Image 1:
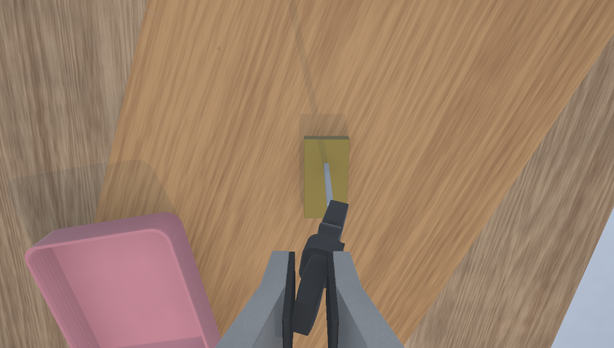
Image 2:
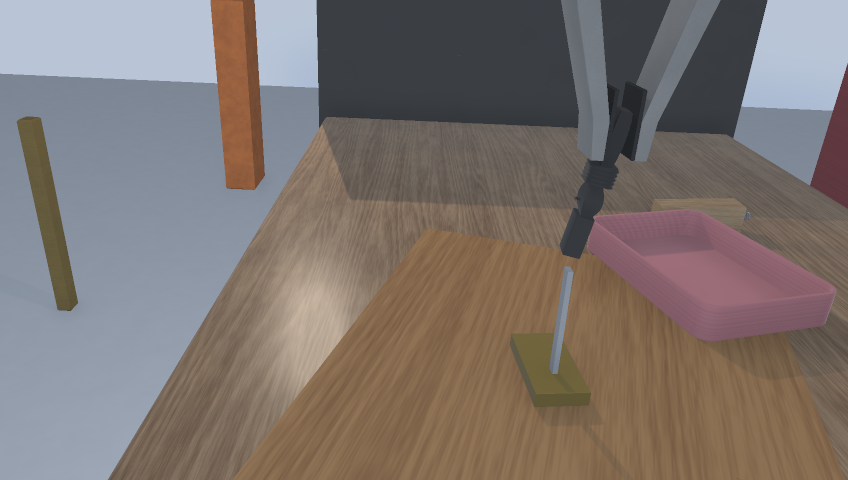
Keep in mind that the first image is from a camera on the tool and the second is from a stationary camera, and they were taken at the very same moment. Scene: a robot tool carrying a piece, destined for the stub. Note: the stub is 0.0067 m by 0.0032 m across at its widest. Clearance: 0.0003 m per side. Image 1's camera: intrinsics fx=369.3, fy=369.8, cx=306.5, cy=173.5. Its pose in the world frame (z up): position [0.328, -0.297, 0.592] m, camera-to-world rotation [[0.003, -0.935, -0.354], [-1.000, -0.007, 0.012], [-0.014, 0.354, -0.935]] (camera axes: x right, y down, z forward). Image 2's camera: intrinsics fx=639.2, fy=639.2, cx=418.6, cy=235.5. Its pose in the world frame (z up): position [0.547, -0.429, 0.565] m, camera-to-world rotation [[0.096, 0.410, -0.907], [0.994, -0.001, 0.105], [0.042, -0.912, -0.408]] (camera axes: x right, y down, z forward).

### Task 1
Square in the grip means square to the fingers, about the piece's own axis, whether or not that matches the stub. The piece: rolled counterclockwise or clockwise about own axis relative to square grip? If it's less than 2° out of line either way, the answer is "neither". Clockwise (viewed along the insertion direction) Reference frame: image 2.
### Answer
clockwise

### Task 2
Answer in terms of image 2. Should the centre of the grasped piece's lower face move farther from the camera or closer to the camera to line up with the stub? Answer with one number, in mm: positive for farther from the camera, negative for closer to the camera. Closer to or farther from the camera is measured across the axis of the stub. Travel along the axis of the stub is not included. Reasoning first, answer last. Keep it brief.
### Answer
Image 2: leading end at (569, 252), stub at (569, 269)
Image 1: leading end at (337, 212), stub at (330, 208)
Let g be the gap along the axis, d the offset away from image 2's camera, and s the offset to the right in image 2
s ≈ -1.3 mm
In image 2 it looks 9.4 mm out along the axis: 0.9 g + 0.43 d = 9.4
In image 1 it looks 2.4 mm out along the axis: 0.44 g + 0.79 d - 0.42 s = 2.4
Solving: g = 12.7 mm, d = -4.7 mm
Answer: 4.7

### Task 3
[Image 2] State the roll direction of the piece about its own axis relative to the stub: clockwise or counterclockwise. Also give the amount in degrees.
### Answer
clockwise, 9°

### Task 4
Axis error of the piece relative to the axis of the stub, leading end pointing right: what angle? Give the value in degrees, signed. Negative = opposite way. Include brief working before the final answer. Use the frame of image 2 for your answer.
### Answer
Leading end at (569, 252)
50 mm back along its center line: (602, 167)
If it were straight, that would be at (582, 164)
The difference has a component of 19.6 px right
At about 1.99 px/mm, that's 19.6 / 1.99 = 9.8 mm
Its back end leans asin(9.8 / 50) = 11° that way, so its leading end points left
Answer: -11

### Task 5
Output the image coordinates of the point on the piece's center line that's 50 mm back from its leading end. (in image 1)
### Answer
(319, 265)

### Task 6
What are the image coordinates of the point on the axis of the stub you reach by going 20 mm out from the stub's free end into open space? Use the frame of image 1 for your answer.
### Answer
(332, 226)

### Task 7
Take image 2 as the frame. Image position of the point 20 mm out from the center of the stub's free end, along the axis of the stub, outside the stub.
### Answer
(574, 236)

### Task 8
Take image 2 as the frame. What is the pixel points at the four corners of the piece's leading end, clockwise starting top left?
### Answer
(559, 244), (575, 249), (579, 259), (562, 254)

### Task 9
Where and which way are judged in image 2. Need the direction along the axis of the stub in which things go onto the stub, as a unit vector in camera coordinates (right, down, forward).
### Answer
[-0.04, 0.91, 0.41]

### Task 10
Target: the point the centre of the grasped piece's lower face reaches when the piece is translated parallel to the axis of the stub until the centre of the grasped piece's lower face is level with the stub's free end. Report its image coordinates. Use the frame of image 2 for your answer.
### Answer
(566, 272)

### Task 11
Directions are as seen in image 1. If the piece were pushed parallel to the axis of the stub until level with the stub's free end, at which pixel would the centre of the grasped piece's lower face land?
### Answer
(335, 202)

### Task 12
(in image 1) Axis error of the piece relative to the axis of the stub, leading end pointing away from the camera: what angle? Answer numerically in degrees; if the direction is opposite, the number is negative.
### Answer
3

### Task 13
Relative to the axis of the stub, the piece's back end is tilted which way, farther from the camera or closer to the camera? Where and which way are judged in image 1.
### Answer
closer

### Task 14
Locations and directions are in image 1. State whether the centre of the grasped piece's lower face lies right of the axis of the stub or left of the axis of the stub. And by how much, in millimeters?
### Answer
right, 3.4 mm

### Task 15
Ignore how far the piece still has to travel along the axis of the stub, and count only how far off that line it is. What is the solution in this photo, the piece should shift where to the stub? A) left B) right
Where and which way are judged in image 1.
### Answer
A
